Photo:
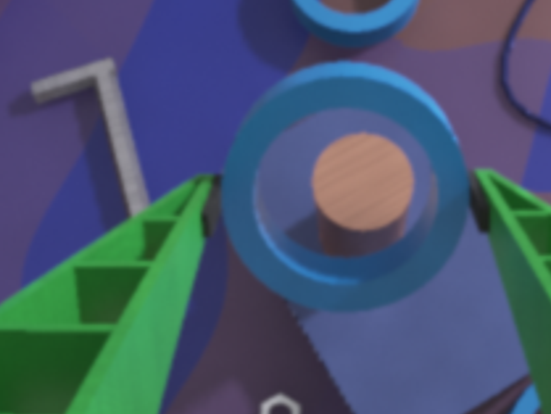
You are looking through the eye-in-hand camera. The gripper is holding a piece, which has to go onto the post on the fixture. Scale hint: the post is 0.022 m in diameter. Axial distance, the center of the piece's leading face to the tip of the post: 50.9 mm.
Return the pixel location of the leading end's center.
(345, 177)

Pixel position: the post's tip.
(363, 181)

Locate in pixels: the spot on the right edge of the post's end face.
(413, 181)

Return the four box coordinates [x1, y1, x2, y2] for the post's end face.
[313, 134, 412, 229]

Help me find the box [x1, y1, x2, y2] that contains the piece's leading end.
[229, 62, 460, 284]

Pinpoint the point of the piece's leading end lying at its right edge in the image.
(461, 177)

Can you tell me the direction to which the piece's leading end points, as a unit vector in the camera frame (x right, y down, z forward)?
[-0.04, -0.29, 0.95]

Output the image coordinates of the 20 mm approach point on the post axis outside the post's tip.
(364, 152)

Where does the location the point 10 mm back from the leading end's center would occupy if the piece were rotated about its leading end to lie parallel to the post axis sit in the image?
(344, 158)

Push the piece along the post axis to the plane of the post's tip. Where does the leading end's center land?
(346, 245)

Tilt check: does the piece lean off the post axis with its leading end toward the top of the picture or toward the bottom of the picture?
Up

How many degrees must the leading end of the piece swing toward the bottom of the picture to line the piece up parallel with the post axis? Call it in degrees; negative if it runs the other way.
34

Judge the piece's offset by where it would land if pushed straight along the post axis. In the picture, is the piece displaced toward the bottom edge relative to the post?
Yes

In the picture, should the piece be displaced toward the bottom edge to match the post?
No
